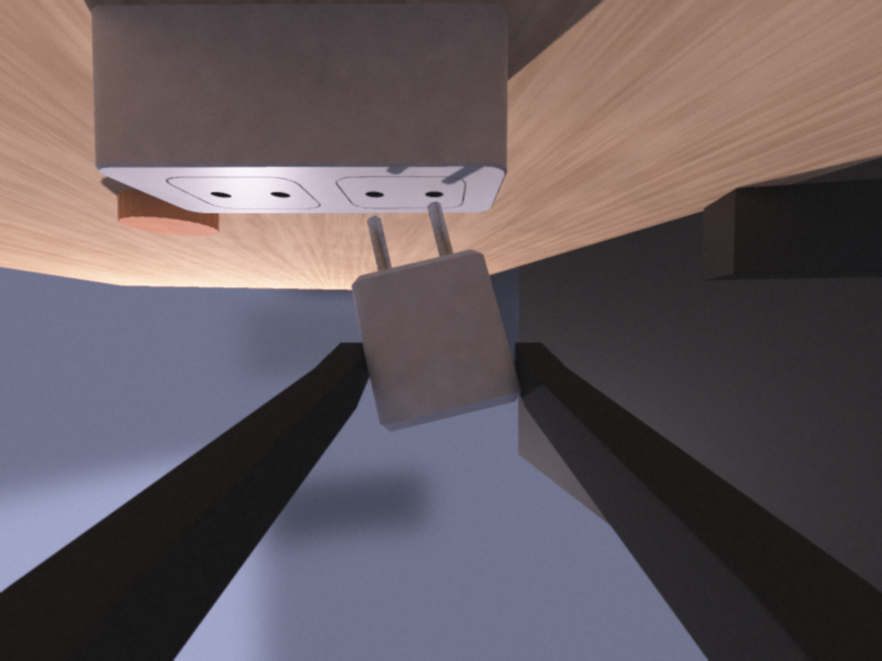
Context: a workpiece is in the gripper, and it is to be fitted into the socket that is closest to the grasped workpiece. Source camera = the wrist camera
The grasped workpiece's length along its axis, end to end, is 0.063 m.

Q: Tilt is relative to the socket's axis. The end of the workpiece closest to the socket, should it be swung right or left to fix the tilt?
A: It should be swung right.

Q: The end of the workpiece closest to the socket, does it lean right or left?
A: It leans left.

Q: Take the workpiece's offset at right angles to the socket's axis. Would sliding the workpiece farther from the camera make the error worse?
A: No

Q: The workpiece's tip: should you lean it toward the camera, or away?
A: toward
